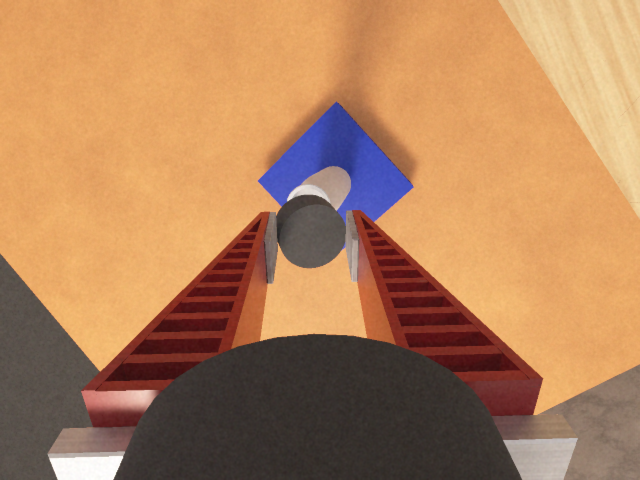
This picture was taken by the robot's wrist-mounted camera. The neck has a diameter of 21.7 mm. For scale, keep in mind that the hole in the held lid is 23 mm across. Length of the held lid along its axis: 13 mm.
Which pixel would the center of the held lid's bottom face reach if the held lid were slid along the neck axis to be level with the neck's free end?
[316, 213]
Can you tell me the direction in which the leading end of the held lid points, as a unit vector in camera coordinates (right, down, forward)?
[-0.27, -0.40, 0.88]
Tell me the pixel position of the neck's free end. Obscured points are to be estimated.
[308, 206]
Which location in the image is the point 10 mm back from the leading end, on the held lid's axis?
[311, 234]
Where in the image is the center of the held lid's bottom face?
[305, 225]
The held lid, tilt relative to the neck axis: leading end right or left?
left
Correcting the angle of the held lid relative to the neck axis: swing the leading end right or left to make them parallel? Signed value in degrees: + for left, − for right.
-24
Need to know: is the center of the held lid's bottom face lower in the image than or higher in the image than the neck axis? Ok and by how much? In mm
3 mm lower
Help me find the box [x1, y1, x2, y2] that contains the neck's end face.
[287, 185, 329, 228]
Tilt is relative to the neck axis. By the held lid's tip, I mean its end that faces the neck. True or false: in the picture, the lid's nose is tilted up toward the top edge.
True
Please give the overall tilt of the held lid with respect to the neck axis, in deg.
26
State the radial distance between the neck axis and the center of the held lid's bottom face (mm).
5
